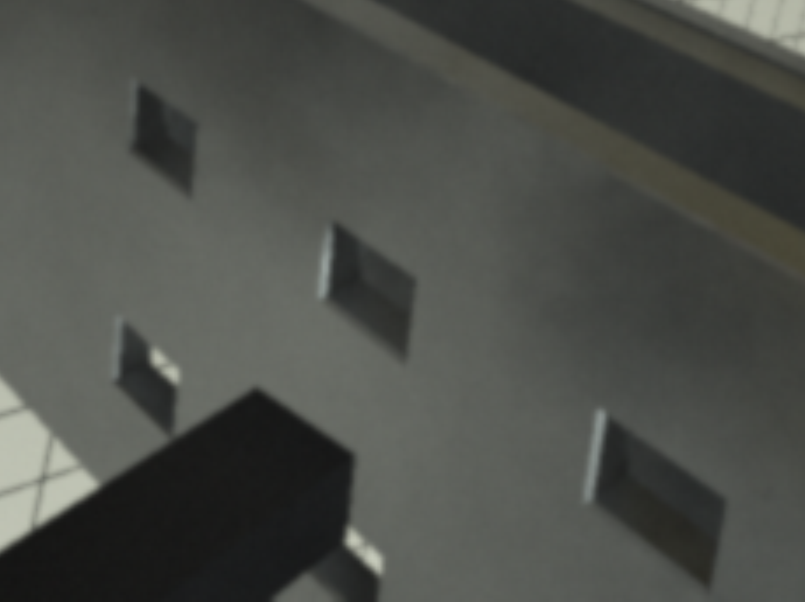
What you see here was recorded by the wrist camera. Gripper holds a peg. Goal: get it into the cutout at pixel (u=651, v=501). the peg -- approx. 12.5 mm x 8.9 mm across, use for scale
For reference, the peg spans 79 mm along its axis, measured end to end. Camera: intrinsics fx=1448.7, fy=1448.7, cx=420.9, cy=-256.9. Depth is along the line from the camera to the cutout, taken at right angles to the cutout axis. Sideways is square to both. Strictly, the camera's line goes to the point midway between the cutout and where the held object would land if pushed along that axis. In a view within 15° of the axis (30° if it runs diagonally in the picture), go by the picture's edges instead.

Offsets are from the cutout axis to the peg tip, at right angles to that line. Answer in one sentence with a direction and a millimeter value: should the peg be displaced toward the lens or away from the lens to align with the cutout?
It should be displaced 17 mm toward the lens.
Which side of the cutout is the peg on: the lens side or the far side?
the far side
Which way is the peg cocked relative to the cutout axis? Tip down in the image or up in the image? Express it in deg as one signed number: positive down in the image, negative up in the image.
-5.0
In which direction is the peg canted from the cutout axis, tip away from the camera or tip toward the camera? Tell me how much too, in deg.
Away, 3.5°
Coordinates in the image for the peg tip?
[306, 457]
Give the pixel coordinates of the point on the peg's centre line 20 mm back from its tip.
[136, 579]
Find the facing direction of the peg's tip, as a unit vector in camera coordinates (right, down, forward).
[0.63, -0.12, 0.77]
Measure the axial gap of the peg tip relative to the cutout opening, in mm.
19 mm
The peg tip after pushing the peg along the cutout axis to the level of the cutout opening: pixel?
[450, 375]
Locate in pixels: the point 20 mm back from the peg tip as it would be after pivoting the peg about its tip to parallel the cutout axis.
[120, 563]
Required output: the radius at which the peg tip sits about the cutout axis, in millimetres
25 mm
